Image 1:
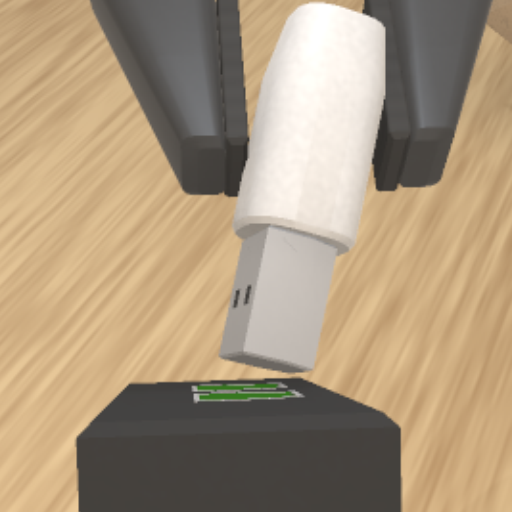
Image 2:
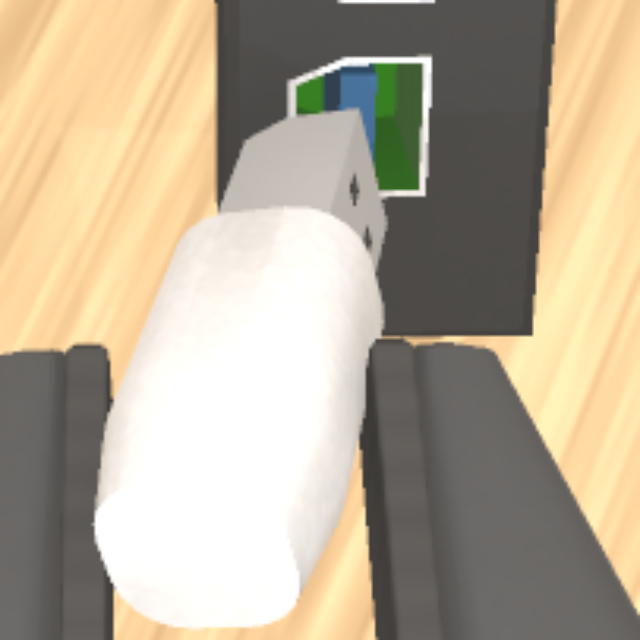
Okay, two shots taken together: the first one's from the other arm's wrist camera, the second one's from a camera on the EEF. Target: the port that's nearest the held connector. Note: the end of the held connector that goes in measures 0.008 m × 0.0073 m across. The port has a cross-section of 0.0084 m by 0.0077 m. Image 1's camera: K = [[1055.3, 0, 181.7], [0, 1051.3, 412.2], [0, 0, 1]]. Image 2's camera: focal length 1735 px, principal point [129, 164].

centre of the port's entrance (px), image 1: [238, 387]
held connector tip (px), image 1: [266, 364]
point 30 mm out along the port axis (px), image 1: [227, 56]
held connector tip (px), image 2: [314, 171]
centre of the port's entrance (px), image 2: [358, 128]
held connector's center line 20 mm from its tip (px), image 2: [252, 375]
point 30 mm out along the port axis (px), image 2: [428, 386]
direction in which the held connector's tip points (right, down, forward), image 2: [0.25, -0.51, 0.82]
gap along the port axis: 2 mm
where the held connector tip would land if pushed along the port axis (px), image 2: [312, 158]
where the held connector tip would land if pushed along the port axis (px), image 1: [266, 385]
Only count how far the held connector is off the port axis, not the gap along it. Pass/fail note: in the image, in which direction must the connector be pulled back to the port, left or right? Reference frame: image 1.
Left
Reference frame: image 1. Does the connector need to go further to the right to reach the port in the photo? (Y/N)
N
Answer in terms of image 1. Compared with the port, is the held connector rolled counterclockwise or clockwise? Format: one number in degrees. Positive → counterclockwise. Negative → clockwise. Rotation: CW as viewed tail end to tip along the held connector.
+14
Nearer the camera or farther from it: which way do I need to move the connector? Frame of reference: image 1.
Nearer the camera.
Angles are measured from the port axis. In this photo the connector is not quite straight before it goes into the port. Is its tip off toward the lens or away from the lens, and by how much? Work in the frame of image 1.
Toward the lens, 9°
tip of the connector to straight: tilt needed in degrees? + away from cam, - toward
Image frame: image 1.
+9°
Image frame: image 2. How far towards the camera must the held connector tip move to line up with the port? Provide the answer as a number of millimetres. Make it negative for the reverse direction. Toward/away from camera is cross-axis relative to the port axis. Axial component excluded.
+1
